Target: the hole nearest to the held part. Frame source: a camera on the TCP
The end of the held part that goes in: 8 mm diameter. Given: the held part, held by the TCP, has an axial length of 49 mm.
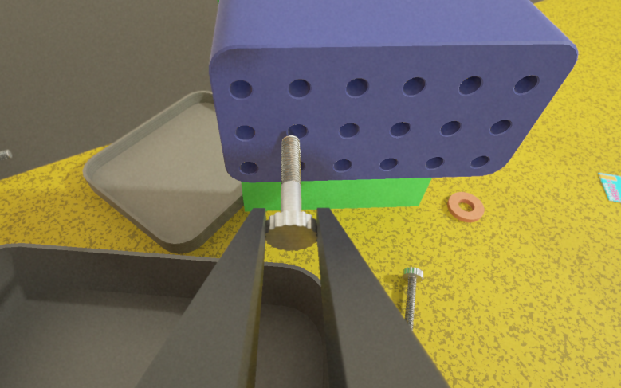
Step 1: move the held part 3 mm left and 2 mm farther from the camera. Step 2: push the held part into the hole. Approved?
No. That move goes the wrong way. Tilt the held part's tail end 3° right, pivoting on its tip. Move the held part 3 mm right and 2 mm farther from the camera. Then slide it straight in.

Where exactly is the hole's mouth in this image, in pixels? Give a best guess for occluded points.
(297, 132)

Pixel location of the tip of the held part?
(290, 141)

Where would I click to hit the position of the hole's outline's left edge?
(287, 133)

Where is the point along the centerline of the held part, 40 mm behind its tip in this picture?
(291, 218)

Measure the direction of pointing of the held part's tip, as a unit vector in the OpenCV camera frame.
[0.00, -0.78, 0.62]

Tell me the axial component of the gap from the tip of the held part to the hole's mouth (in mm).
8 mm

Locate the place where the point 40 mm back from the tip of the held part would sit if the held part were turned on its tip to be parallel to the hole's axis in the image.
(296, 216)
